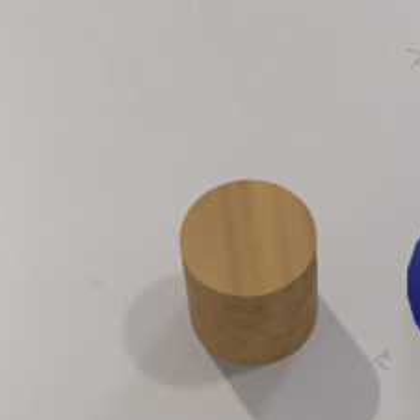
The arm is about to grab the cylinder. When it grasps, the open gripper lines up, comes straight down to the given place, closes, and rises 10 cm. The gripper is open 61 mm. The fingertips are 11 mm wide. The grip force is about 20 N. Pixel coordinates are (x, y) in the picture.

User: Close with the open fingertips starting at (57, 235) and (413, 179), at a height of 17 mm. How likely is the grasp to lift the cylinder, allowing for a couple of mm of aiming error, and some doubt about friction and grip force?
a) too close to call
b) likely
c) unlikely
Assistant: a
